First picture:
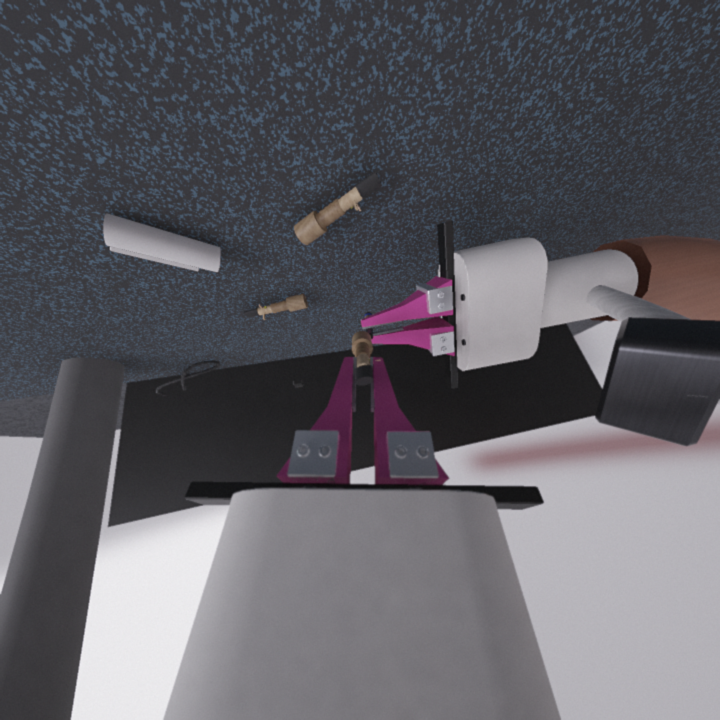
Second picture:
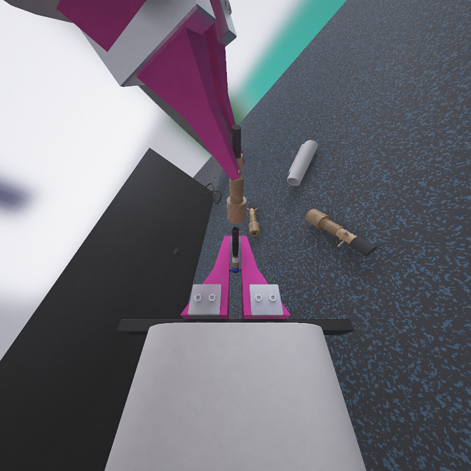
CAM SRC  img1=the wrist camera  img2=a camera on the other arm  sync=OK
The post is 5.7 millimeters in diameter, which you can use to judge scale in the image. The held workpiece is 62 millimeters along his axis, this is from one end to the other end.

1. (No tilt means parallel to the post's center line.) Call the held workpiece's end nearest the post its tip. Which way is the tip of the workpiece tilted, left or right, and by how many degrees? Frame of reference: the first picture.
Left, 2 degrees
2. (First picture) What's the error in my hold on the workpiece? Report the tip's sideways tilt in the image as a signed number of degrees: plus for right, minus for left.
-2°
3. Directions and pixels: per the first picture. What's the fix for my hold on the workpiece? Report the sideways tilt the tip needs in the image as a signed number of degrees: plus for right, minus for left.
2°
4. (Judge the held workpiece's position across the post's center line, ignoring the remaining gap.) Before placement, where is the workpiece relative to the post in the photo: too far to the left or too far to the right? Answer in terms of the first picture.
It's too far to the left.
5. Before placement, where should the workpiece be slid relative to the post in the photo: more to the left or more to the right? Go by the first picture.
It should be slid more to the right.
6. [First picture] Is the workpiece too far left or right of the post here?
left
